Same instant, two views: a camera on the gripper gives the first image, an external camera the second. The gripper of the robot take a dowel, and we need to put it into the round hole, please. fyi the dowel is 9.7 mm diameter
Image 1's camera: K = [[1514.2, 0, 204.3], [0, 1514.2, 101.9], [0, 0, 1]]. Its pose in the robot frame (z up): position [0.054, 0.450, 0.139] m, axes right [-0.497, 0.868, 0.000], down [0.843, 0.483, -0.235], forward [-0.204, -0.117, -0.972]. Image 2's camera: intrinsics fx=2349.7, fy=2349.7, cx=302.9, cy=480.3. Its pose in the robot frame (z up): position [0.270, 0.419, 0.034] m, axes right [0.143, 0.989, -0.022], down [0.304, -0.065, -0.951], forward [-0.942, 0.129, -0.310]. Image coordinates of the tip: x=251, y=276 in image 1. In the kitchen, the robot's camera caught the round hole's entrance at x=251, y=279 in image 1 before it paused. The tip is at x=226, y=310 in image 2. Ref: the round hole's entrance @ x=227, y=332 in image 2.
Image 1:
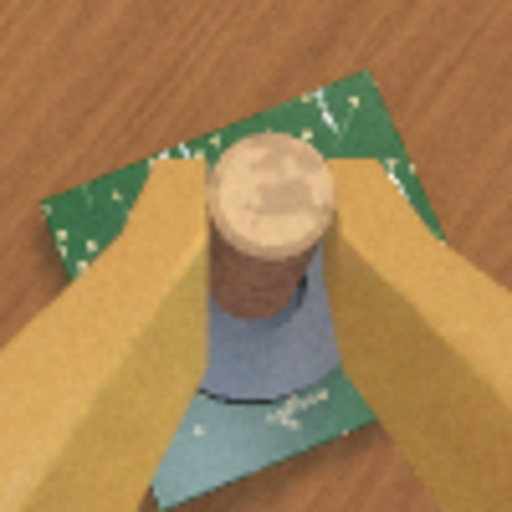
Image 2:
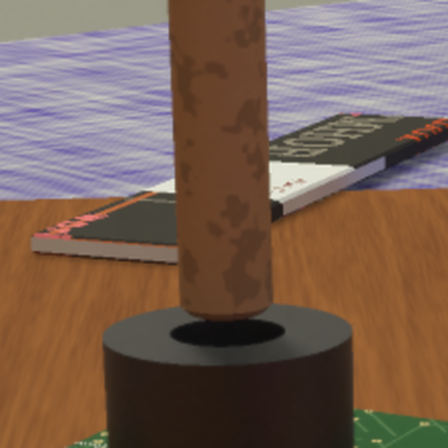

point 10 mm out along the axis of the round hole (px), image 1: x=254, y=267
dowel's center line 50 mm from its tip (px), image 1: x=271, y=195
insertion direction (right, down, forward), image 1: [0.00, 0.24, 0.97]
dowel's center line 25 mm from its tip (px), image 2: x=218, y=68
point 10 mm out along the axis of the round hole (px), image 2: x=224, y=237
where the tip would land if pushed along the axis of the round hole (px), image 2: x=227, y=332
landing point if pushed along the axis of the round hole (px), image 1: x=251, y=279
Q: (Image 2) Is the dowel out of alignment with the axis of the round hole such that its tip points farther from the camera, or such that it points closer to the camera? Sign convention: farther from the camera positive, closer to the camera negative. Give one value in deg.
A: 0
